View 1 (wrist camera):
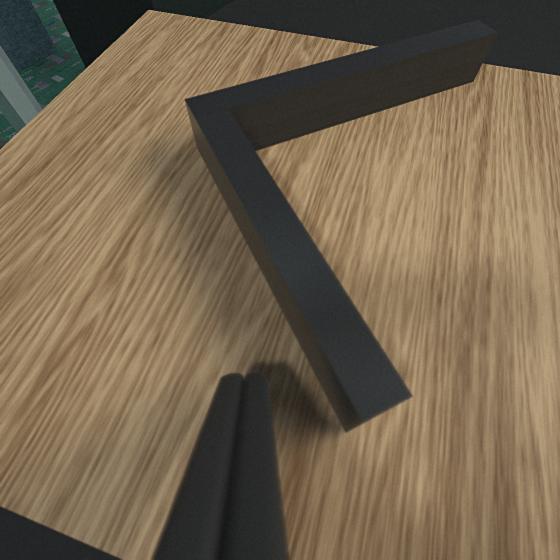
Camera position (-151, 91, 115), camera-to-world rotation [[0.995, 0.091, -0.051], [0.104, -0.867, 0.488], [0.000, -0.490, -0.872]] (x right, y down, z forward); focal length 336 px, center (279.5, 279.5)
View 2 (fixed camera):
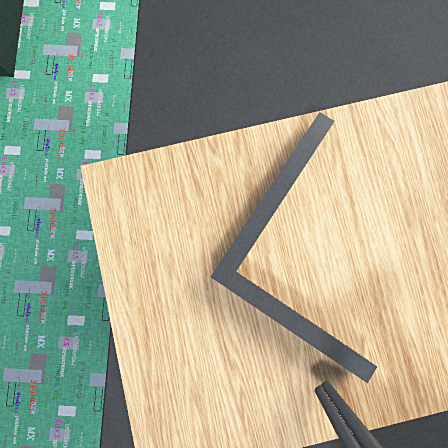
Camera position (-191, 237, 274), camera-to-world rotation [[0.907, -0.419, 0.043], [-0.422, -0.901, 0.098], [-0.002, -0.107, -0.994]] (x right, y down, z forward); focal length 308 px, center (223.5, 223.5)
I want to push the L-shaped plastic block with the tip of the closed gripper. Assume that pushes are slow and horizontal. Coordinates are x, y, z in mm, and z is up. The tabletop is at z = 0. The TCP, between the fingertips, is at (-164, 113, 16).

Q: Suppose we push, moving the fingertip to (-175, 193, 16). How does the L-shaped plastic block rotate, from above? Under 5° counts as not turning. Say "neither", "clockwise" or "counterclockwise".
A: neither
